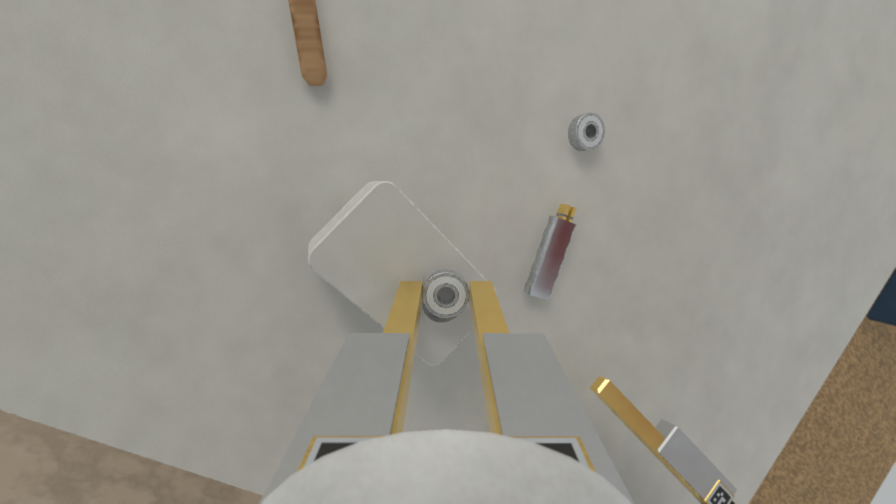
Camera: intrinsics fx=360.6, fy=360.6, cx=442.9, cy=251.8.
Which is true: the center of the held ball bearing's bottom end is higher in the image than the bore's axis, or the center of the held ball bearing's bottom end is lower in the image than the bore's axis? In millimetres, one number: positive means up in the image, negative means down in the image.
7
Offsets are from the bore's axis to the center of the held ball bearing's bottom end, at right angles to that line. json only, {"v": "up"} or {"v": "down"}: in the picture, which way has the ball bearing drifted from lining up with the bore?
{"v": "up"}
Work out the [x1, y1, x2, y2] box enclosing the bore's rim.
[422, 278, 465, 322]
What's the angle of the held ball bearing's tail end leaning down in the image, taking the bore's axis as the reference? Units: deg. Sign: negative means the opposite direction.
-2.4
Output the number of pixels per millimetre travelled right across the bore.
1.8
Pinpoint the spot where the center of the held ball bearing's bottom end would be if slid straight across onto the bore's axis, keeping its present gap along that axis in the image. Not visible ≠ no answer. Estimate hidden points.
[447, 303]
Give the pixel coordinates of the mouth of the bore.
[444, 300]
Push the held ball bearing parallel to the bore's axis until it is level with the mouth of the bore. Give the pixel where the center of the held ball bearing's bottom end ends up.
[442, 289]
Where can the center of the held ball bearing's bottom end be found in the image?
[446, 291]
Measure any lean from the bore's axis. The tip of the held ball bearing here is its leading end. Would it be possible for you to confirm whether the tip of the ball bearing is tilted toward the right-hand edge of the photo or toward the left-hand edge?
It is tilted toward the right-hand edge.
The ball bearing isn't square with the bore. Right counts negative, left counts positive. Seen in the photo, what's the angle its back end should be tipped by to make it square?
-20.1°
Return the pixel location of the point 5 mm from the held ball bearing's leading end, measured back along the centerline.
[446, 294]
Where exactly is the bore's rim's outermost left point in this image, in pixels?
[422, 303]
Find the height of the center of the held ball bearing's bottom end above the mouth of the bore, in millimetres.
5
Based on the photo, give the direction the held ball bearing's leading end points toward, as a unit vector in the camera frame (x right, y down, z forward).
[0.01, -0.14, 0.99]
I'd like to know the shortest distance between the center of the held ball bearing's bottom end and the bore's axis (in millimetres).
7
